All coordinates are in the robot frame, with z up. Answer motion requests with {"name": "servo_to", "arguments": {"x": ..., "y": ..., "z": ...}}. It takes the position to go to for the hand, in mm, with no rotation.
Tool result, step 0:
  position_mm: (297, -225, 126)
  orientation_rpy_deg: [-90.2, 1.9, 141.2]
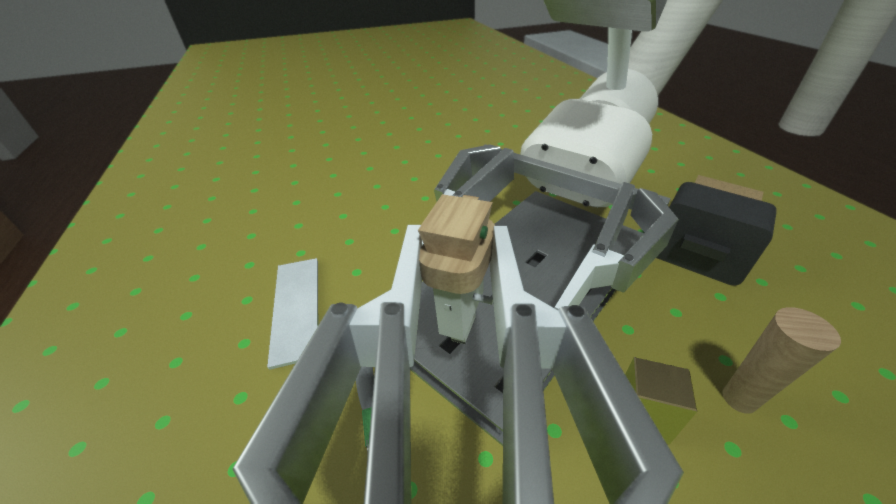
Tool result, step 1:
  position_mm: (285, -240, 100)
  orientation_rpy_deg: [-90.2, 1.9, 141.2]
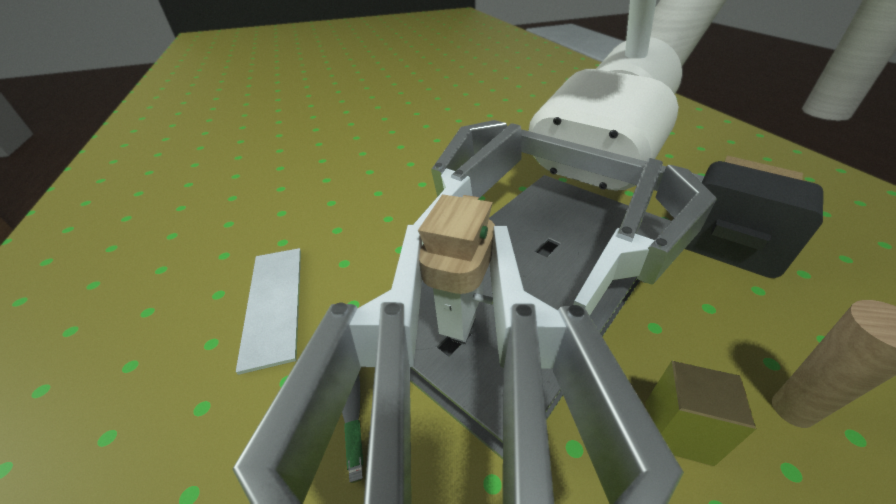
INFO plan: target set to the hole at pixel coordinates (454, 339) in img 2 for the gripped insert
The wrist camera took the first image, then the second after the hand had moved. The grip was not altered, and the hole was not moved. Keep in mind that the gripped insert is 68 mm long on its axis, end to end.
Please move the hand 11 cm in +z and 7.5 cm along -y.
{"name": "servo_to", "arguments": {"x": 285, "y": -315, "z": 210}}
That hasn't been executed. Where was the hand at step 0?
(297, -225, 126)
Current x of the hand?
285
